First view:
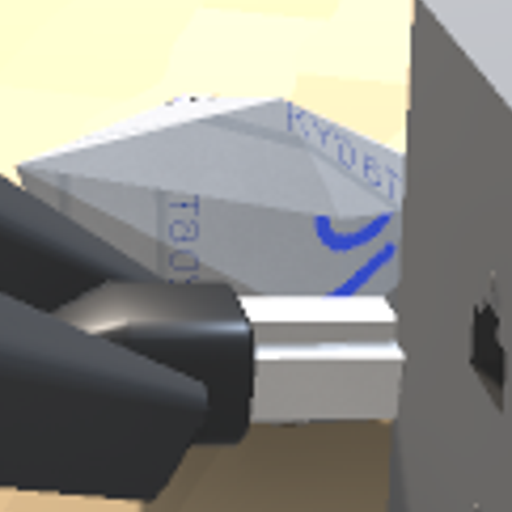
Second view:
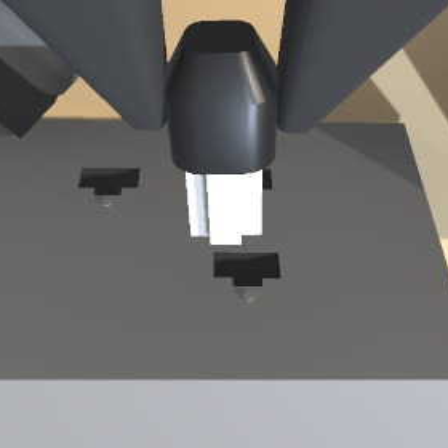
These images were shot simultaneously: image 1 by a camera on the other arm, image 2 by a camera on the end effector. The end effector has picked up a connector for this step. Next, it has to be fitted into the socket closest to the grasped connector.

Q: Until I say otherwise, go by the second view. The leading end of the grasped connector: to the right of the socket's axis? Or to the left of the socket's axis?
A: Left

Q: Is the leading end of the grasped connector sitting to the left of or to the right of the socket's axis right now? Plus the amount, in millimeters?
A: Left, 3.8 mm

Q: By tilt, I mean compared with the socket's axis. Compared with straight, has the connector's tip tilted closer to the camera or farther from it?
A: Farther from the camera.

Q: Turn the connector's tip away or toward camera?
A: toward

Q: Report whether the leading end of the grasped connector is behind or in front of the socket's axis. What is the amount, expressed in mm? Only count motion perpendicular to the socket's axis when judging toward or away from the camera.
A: In front, 2.9 mm
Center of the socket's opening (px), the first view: [487, 358]
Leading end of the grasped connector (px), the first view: [385, 359]
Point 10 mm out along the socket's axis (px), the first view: [391, 365]
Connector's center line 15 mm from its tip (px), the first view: [235, 362]
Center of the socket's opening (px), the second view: [246, 265]
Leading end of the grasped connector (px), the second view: [226, 222]
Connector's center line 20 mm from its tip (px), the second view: [222, 119]
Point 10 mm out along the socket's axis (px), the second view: [249, 220]
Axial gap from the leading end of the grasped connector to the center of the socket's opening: 11.7 mm
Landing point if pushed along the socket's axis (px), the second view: [225, 275]
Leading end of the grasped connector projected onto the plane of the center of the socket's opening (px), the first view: [500, 352]
